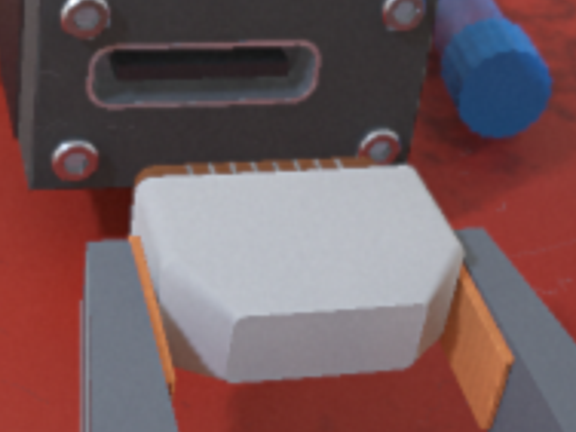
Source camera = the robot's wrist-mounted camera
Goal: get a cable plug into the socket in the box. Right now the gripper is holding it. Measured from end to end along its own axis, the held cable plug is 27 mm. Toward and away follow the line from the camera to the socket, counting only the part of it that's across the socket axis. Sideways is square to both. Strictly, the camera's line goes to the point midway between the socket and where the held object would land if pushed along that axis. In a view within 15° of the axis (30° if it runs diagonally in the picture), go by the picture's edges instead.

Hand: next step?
It's lined up and straight, so push it straight in.
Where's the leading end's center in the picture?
(257, 187)
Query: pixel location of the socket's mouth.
(205, 74)
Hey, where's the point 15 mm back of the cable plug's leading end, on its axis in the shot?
(294, 268)
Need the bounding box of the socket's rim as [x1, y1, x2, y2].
[92, 44, 314, 103]
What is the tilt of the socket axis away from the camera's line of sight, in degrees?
32
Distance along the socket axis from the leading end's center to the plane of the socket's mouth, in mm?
26 mm
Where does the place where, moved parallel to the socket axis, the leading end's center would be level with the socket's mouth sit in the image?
(205, 74)
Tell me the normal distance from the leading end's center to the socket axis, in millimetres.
0
